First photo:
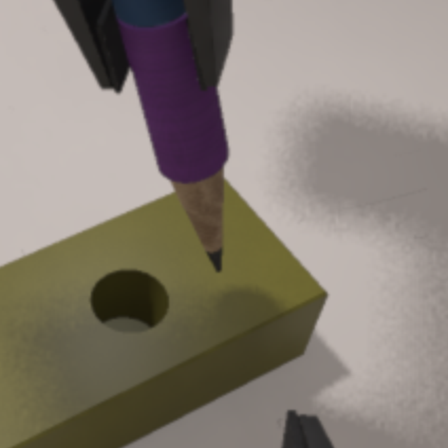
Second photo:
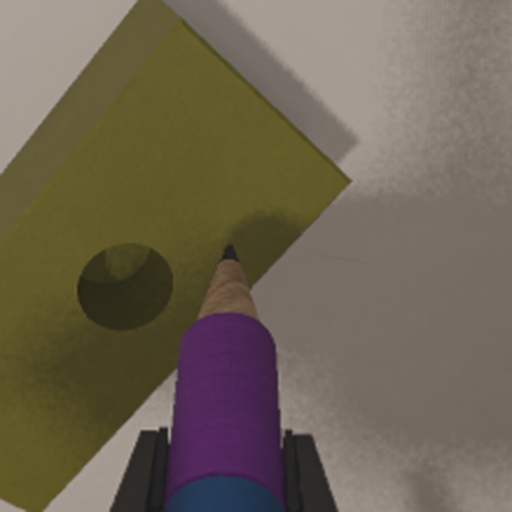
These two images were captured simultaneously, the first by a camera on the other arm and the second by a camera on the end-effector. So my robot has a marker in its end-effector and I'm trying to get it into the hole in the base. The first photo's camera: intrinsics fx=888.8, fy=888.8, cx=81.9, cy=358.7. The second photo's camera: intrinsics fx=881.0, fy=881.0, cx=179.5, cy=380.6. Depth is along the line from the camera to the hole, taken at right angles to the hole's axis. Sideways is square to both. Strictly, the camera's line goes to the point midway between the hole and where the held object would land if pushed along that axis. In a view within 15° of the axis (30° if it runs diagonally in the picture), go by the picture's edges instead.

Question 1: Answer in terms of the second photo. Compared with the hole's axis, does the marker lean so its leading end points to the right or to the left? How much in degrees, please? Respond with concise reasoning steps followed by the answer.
Leading end at [229, 247]
50 mm back along its center line: [226, 389]
If it were straight, that would be at [317, 378]
The difference has a component of 85.2 px to the left
At about 6.24 px/mm, that's 85.2 / 6.24 = 13.7 mm
Its tail end leans asin(13.7 / 50) = 16° that way, so its leading end points to the right
Final answer: right, 16 deg
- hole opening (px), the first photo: [129, 300]
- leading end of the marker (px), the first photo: [218, 270]
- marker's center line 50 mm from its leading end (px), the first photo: [184, 121]
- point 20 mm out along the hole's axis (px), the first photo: [134, 252]
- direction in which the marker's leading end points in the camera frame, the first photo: [0.27, 0.57, 0.78]
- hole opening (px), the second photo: [125, 288]
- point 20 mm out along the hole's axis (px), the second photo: [144, 334]
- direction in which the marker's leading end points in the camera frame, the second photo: [0.06, -0.58, 0.81]
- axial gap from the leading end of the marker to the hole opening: 8.0 mm
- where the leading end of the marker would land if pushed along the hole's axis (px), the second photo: [219, 232]
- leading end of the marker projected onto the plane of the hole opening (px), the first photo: [214, 288]
